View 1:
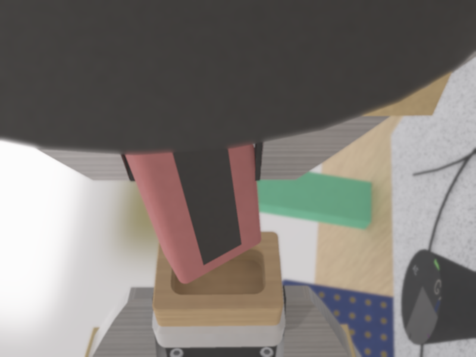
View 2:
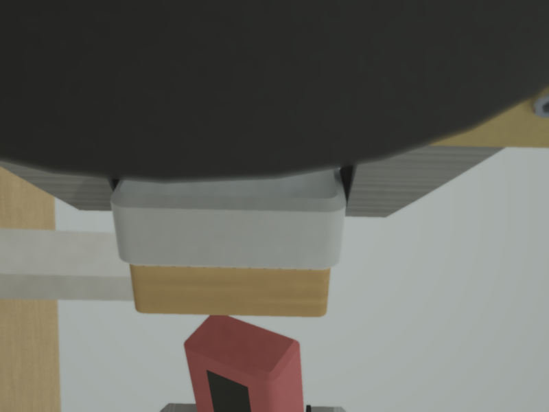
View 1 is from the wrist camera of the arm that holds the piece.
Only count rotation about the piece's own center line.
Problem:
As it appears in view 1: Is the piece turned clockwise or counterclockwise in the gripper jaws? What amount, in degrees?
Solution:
30 degrees counterclockwise
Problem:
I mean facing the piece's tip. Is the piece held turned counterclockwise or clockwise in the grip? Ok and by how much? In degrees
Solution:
30 degrees clockwise
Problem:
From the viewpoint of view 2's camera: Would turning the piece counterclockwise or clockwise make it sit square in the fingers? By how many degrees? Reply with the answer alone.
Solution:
30 degrees counterclockwise
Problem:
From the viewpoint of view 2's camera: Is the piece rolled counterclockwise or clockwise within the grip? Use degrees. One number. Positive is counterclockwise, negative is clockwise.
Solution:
-30
